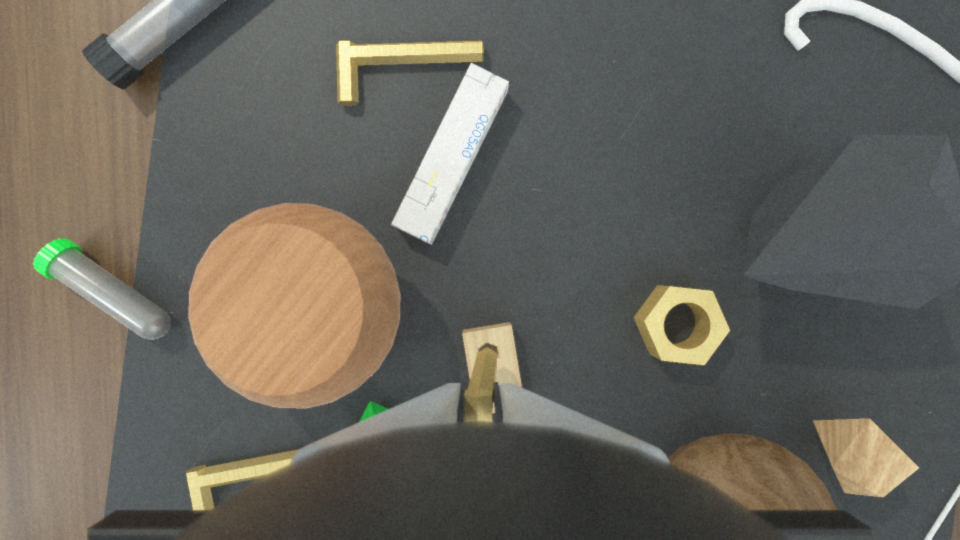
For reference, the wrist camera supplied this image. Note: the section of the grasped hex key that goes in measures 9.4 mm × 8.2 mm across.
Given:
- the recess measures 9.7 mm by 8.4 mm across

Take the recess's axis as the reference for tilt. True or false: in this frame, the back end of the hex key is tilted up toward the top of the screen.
False

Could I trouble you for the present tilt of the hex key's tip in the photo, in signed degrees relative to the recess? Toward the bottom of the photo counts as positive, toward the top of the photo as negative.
-5°

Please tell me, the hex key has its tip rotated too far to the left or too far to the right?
Too far to the right.

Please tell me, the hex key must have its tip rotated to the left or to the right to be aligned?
To the left.

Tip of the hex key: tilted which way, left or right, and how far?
3° to the right

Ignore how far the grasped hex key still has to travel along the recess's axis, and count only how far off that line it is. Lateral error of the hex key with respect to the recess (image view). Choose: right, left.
Left

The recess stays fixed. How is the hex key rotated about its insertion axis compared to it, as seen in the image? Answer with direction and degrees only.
clockwise 9 degrees
